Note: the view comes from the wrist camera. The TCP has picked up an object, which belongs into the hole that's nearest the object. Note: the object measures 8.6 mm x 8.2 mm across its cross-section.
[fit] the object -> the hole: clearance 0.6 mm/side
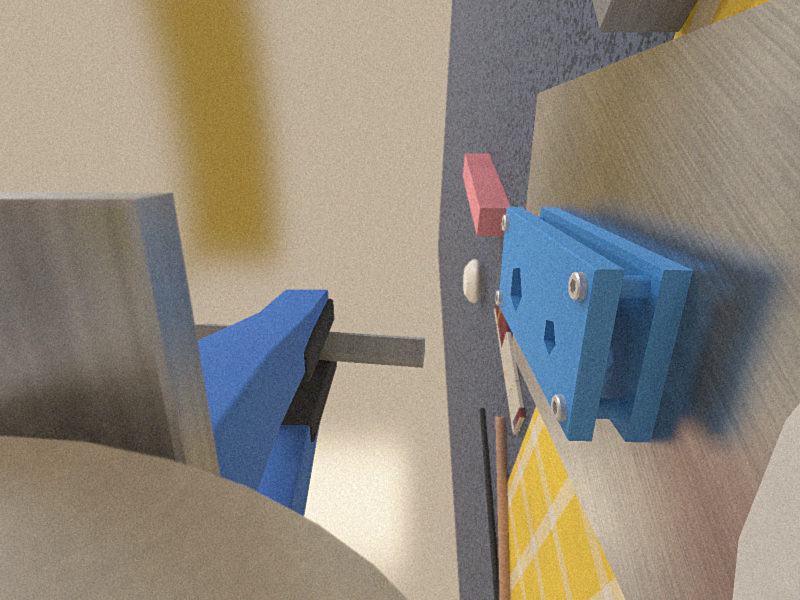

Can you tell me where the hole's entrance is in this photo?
(549,336)
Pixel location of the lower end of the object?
(423,351)
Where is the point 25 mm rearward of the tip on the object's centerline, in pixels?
(337,345)
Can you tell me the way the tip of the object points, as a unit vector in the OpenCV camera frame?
[0.99, 0.05, -0.13]
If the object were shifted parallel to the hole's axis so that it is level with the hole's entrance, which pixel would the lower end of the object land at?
(546,353)
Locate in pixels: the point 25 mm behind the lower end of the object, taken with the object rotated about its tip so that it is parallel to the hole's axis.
(334,350)
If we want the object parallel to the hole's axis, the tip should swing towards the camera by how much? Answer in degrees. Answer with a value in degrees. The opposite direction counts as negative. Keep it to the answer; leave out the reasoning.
-6
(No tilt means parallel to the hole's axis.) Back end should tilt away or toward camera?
toward
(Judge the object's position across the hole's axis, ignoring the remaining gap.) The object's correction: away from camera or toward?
Toward the camera.
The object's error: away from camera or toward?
Away from the camera.
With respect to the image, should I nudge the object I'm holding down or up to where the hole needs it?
up
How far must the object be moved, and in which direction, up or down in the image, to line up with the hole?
4.7 mm up
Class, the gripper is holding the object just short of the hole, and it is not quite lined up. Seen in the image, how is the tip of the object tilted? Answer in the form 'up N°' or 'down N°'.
down 3°
